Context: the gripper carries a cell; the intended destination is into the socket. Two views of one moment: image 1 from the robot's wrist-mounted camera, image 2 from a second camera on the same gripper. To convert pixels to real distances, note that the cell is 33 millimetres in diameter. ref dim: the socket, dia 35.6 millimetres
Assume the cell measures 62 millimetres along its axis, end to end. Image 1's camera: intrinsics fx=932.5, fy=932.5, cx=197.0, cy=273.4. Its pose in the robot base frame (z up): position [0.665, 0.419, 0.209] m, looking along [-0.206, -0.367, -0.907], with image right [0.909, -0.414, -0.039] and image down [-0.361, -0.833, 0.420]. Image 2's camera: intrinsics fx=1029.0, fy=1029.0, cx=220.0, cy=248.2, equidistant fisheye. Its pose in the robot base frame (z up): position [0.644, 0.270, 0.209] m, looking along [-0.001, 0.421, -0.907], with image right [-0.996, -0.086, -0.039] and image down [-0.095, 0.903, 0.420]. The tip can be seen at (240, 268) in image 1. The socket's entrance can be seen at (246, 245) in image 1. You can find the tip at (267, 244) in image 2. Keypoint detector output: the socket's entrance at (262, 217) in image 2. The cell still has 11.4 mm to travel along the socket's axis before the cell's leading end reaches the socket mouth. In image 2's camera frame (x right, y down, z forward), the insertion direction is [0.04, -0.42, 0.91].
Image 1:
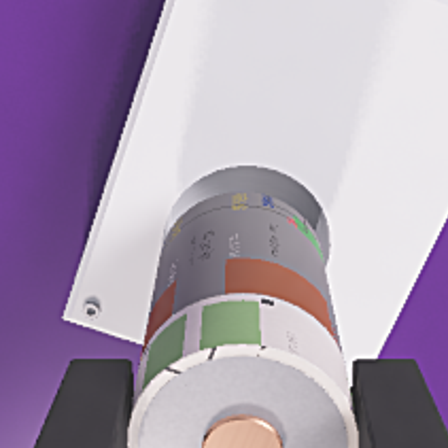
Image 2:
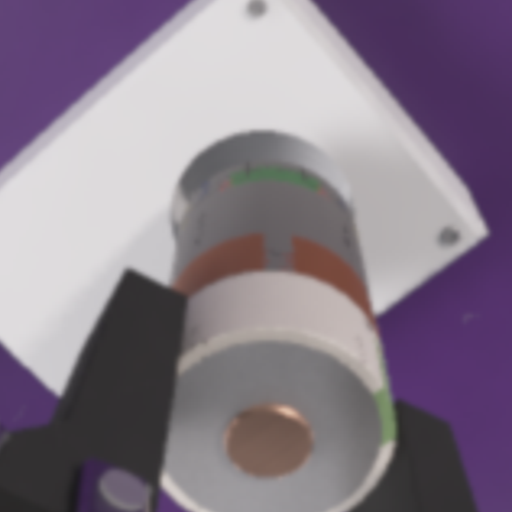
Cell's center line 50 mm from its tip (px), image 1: (241, 404)
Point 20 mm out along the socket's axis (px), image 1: (247, 286)
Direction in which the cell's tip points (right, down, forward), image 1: [0.04, -0.42, 0.91]
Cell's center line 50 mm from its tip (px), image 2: (268, 393)
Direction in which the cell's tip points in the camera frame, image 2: [0.04, -0.42, 0.91]
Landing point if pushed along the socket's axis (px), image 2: (267, 219)
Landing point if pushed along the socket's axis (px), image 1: (240, 246)
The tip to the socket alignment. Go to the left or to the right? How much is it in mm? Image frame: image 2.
Left, 1.1 mm
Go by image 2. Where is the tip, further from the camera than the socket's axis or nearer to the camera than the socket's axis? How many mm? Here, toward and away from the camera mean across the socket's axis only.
Further, 0.5 mm
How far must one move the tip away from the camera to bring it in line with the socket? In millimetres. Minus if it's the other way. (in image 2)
-0.5
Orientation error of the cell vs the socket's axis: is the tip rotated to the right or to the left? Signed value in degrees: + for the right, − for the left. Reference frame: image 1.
0
